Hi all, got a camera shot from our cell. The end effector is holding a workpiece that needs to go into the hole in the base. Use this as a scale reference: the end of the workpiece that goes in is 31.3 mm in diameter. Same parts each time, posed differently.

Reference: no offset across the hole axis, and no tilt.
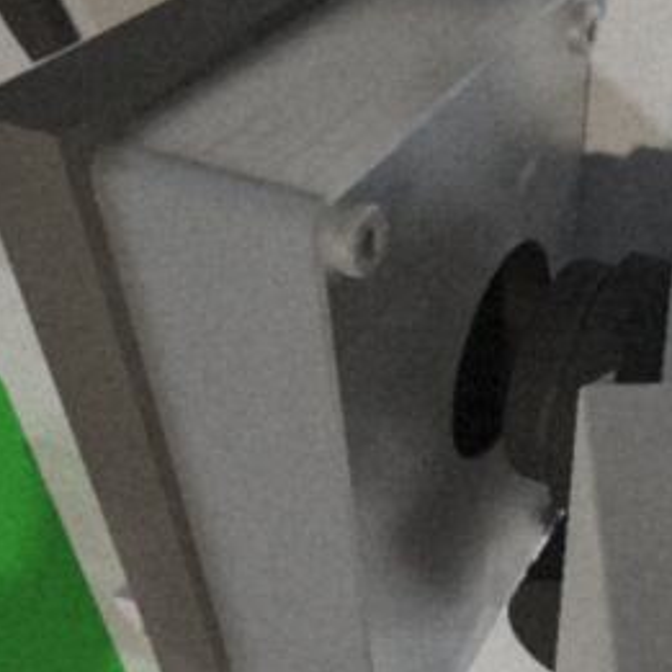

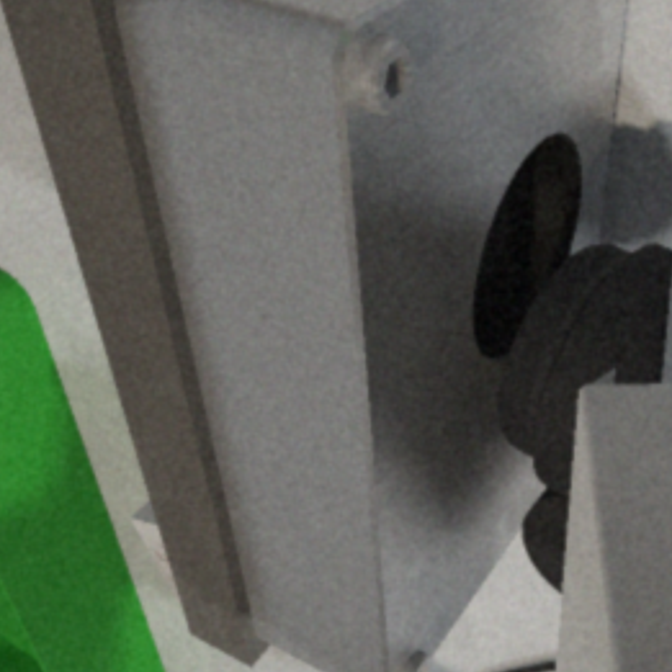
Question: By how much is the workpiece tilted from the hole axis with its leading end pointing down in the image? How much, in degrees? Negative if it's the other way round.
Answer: -5

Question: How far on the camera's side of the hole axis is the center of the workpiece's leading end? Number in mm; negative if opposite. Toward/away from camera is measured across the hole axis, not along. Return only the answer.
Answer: -4
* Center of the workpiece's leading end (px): (558, 344)
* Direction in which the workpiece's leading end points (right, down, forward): [-0.82, -0.42, 0.40]
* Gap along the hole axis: 7 mm

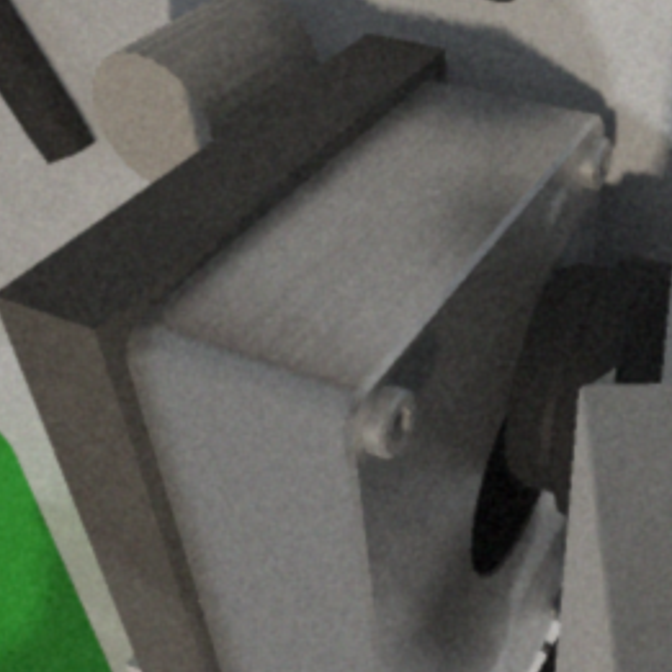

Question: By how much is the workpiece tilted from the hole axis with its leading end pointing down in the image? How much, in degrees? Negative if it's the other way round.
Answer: 2

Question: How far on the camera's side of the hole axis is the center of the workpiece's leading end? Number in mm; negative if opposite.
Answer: 6
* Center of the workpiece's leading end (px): (546, 372)
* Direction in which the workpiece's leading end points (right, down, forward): [-0.92, -0.25, 0.31]
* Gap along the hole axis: 1 mm

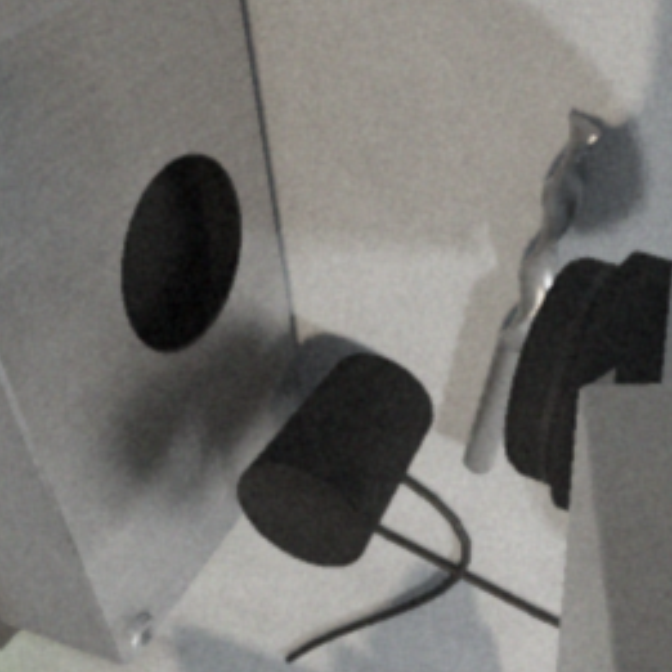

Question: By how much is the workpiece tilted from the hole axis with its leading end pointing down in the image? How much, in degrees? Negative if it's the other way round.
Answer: -4

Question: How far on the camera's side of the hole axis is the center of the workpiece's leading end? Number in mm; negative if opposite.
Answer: 7
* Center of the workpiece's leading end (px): (548, 364)
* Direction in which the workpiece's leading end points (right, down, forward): [-0.91, -0.30, 0.30]
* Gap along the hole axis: 63 mm
